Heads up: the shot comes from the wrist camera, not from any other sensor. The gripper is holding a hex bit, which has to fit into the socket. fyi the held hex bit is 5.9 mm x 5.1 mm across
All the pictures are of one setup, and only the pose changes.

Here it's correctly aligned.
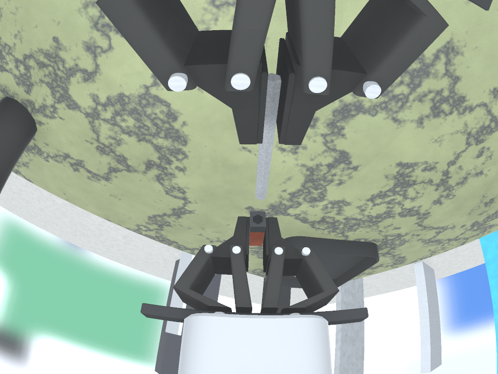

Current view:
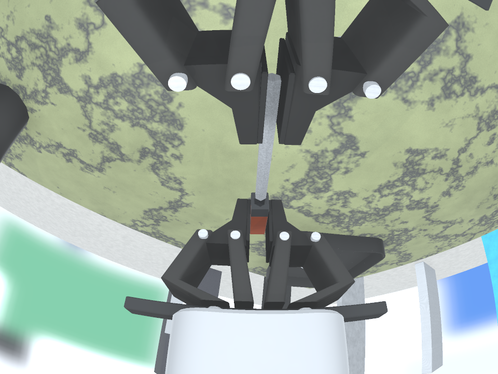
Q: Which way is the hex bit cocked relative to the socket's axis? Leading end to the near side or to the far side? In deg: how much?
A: 0.0°
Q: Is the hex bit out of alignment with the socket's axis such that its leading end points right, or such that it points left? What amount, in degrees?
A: 0.0°
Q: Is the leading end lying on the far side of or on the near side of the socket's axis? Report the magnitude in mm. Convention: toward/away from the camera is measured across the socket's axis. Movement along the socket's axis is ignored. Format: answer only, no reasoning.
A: 0 mm
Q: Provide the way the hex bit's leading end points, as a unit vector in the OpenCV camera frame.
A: [-0.02, 0.56, 0.83]
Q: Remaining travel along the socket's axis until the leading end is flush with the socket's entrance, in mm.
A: 4 mm
